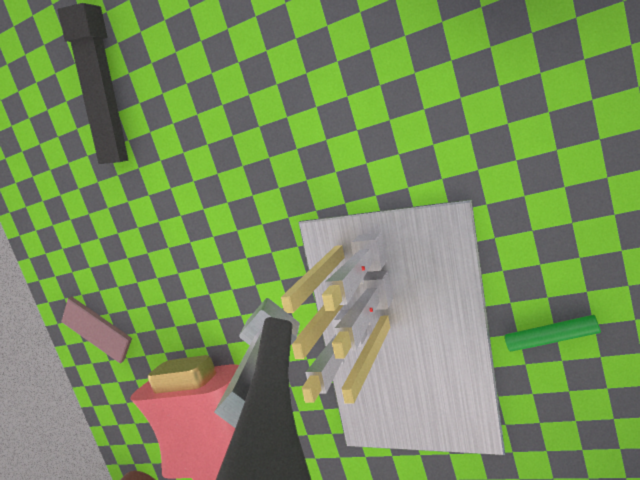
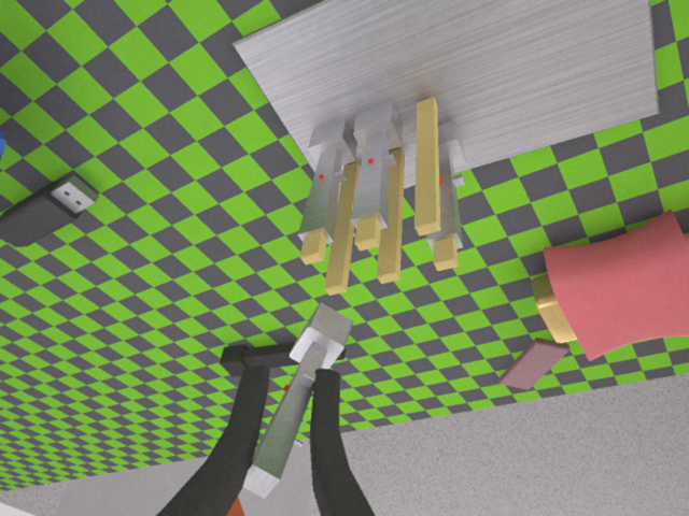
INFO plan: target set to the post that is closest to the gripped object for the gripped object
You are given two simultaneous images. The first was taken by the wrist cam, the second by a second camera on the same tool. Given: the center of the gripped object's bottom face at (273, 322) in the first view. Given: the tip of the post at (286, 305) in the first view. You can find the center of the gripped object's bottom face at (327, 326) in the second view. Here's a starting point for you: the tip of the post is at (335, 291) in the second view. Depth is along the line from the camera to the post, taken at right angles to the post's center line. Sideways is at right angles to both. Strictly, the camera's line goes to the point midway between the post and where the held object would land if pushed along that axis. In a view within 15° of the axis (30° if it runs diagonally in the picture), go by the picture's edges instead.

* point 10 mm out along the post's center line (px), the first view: (273, 319)
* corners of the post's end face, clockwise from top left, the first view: (280, 297), (289, 297), (293, 313), (284, 313)
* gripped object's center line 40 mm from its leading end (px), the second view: (272, 451)
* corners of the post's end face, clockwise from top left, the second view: (323, 289), (341, 285), (346, 292), (329, 296)
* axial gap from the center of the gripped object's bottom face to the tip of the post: 13 mm
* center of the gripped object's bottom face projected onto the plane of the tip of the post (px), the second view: (332, 288)
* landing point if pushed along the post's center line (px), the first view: (290, 305)
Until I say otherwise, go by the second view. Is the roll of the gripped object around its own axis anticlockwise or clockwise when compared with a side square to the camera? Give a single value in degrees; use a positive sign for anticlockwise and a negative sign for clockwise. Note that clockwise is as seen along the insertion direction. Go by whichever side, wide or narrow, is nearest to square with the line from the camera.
-8
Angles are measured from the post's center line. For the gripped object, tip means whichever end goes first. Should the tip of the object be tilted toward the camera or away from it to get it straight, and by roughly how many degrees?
Toward the camera, 14°
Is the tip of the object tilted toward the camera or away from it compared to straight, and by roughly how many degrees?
Away from the camera, 14°
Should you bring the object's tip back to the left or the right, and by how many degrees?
The left, 10°
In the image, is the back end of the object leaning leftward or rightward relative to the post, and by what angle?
Leftward, 10°
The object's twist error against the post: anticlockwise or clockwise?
The twist error is anticlockwise.
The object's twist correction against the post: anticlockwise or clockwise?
The twist correction is clockwise.
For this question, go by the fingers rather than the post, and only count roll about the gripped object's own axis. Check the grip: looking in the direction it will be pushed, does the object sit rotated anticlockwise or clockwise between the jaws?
It sits rotated clockwise between the jaws.
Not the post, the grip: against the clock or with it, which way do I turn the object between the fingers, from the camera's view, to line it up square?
against
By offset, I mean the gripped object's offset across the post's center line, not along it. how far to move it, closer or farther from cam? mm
farther, 1 mm
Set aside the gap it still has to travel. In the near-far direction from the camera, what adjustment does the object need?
Move it farther from the camera.
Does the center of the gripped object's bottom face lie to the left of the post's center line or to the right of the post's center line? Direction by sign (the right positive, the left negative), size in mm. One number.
-1
